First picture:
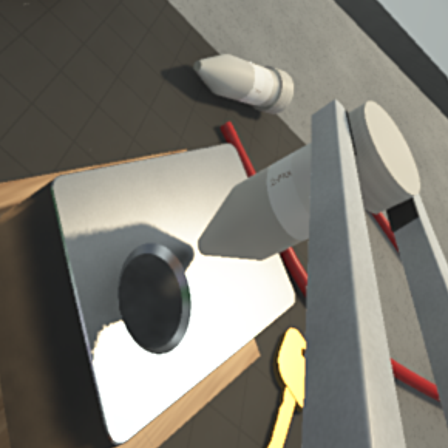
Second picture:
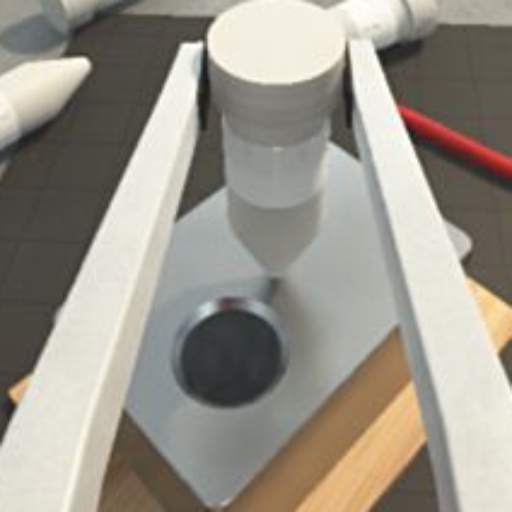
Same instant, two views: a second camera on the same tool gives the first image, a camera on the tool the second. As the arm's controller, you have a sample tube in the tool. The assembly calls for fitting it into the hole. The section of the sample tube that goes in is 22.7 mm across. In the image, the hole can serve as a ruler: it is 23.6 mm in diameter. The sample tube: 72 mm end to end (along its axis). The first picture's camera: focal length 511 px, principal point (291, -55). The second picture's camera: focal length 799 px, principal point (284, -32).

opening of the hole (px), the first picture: (156, 295)
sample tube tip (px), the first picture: (202, 246)
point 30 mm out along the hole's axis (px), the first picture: (235, 250)
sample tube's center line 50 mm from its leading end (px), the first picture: (328, 179)
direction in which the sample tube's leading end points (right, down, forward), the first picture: [-0.79, 0.55, 0.27]
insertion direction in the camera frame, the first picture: [-0.77, 0.58, 0.27]
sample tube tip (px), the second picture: (276, 268)
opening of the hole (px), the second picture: (230, 349)
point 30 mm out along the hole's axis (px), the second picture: (221, 265)
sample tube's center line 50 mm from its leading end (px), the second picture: (276, 120)
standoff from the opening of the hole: 0.34 cm
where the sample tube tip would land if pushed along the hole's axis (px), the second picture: (276, 277)
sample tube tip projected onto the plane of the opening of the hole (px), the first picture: (195, 250)

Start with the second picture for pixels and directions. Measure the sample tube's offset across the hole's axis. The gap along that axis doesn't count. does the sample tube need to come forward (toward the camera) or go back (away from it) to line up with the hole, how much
forward, 18.0 mm

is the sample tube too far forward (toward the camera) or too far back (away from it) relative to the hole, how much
too far back, 18.0 mm

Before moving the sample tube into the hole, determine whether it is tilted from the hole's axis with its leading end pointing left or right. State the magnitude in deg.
left, 2°

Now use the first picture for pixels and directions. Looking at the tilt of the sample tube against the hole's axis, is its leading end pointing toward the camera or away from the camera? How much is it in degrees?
toward, 1°

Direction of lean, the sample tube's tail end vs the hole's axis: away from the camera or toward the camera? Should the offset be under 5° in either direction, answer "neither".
neither
